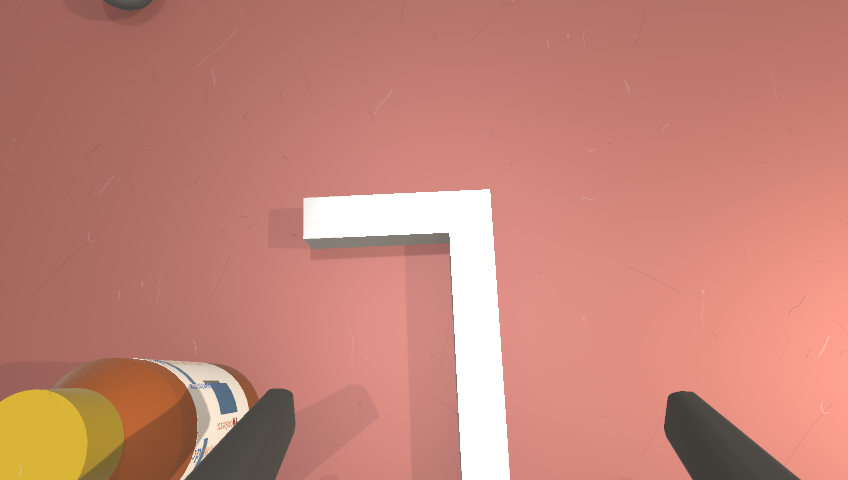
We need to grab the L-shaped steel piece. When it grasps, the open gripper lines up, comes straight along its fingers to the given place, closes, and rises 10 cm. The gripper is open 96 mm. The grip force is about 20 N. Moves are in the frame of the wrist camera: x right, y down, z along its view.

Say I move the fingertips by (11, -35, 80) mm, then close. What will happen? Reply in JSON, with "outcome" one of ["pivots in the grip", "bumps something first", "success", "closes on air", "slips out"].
{"outcome": "success"}

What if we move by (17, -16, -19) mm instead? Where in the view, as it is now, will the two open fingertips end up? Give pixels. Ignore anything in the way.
(351, 362) and (777, 364)

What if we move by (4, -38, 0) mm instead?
(308, 266) and (680, 266)
